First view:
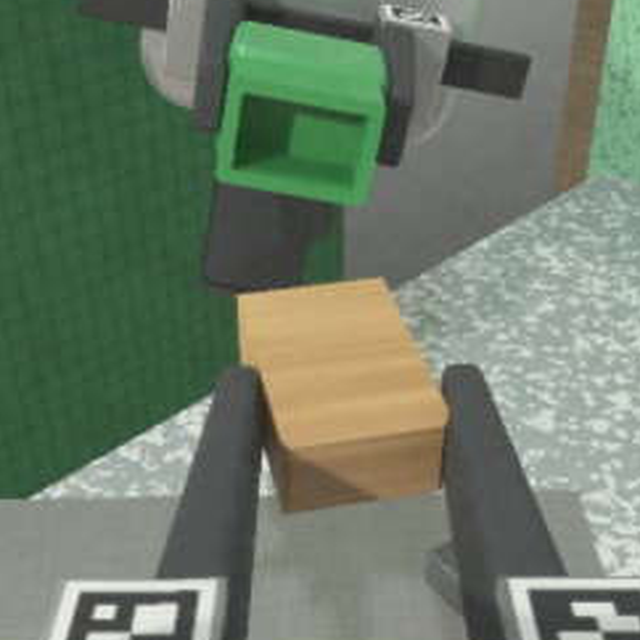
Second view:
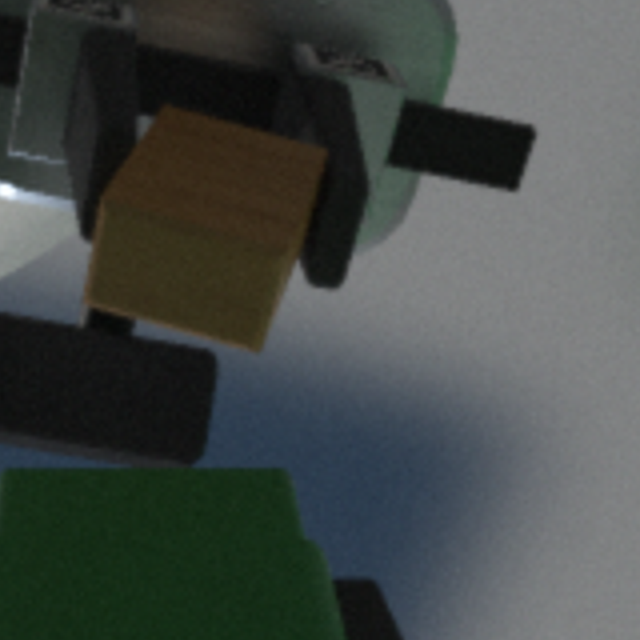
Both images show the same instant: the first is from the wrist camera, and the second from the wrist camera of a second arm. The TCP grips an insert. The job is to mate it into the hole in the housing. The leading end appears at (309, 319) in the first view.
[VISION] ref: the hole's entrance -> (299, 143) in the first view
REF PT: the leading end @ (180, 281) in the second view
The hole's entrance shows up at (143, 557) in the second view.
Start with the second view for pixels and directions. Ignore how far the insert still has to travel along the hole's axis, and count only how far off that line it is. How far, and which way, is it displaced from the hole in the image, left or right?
6.3 mm right

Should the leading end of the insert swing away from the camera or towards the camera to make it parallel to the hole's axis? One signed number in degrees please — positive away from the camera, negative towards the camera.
-3.8

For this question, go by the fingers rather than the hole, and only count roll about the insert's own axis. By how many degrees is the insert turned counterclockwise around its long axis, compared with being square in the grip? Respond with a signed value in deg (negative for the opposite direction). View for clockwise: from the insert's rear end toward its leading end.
-0.9

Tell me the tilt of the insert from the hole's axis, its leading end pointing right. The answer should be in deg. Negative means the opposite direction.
-14.4

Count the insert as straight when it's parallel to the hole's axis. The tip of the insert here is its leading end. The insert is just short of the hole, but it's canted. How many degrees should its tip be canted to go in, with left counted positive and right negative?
-14.4°

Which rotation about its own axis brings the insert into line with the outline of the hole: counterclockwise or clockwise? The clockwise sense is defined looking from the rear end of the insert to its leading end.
clockwise

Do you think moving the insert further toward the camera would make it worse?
Yes

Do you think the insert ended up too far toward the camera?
Yes
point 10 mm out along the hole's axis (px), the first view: (298, 160)
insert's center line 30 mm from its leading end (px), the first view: (353, 435)
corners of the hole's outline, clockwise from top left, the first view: (242, 92), (369, 116), (353, 192), (231, 169)
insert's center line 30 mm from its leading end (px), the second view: (225, 193)
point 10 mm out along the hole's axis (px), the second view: (142, 514)
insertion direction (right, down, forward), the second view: [0.00, 0.55, -0.84]
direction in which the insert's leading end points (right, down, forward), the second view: [-0.24, 0.60, -0.76]
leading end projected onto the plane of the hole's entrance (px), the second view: (196, 428)
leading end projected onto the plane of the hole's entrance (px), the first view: (311, 219)
